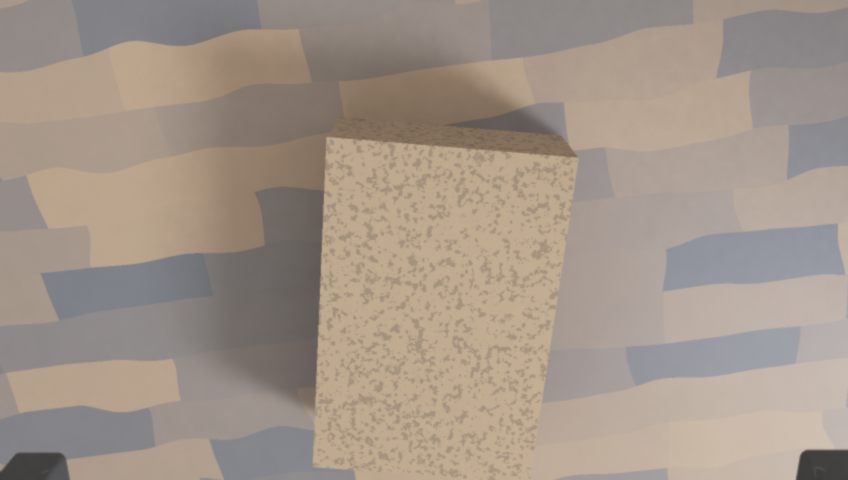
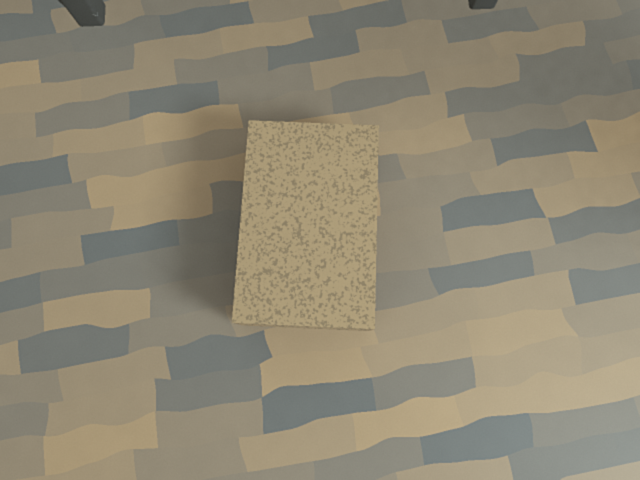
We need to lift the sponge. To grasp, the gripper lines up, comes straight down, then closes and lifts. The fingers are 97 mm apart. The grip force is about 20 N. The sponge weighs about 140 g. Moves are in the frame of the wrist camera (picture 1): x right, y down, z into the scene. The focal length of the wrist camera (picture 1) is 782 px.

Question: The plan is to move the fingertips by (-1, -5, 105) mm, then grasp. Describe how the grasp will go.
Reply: The fingers miss it, and close on air.

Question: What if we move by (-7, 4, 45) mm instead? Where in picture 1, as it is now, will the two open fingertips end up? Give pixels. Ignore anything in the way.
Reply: (143, 423) and (648, 421)

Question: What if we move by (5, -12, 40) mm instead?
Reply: (192, 345) and (717, 343)
